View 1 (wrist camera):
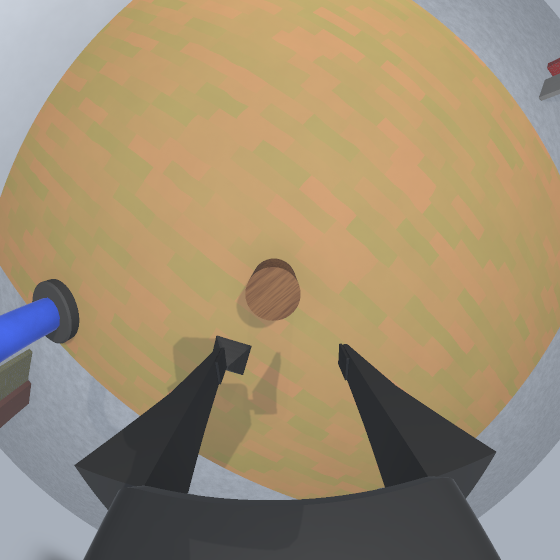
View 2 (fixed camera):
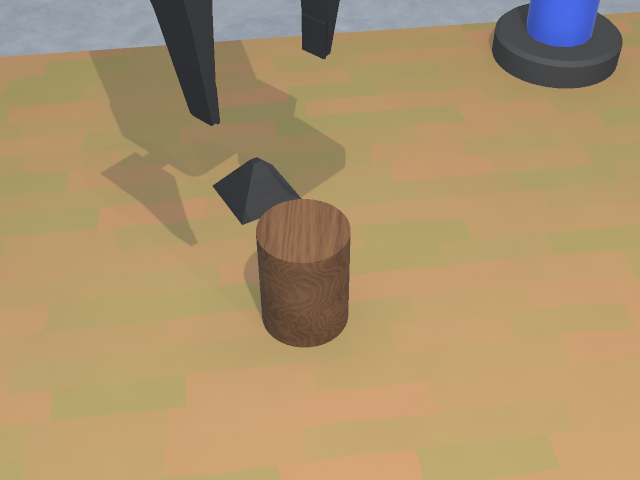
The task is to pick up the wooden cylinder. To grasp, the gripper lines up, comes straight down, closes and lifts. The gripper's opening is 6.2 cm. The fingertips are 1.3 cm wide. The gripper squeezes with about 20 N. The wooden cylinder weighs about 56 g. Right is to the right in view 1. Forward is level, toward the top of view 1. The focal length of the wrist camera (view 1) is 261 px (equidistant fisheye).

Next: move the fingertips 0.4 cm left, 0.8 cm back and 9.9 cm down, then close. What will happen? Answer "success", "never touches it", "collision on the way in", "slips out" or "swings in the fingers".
slips out

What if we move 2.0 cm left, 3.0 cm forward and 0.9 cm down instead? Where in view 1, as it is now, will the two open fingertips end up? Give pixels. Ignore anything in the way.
[190, 300] and [301, 298]

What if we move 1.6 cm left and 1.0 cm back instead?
[200, 371] and [309, 371]

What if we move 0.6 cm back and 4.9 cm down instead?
[238, 333] and [323, 330]

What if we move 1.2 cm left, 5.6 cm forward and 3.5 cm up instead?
[169, 266] and [338, 260]
